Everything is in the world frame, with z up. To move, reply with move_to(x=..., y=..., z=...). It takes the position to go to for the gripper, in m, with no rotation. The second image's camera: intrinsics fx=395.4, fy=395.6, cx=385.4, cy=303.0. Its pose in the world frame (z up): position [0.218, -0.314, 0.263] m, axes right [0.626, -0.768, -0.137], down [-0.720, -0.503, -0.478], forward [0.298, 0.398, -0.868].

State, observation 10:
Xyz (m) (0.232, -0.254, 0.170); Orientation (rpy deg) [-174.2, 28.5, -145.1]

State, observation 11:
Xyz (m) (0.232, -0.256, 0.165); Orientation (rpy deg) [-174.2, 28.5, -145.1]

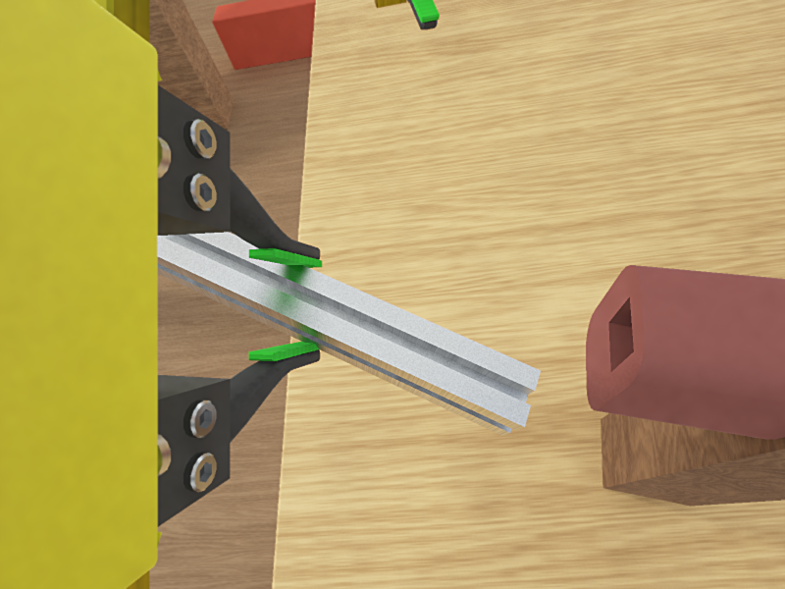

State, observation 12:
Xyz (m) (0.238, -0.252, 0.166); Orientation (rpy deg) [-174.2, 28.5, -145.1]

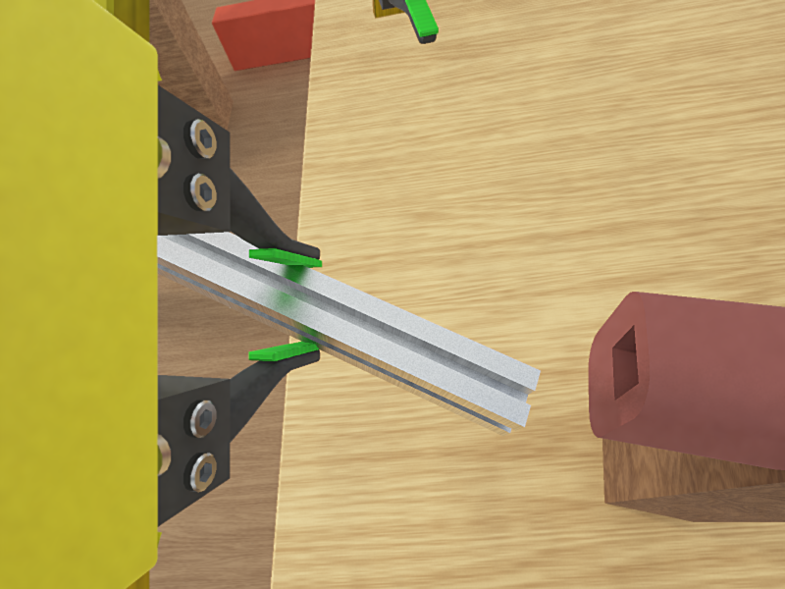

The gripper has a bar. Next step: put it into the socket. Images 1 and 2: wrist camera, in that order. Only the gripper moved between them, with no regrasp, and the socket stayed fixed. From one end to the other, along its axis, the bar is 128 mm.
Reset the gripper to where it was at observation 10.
move_to(x=0.232, y=-0.254, z=0.170)
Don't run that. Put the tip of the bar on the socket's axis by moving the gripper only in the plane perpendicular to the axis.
move_to(x=0.252, y=-0.245, z=0.166)
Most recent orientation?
[-174.2, 28.5, -145.1]
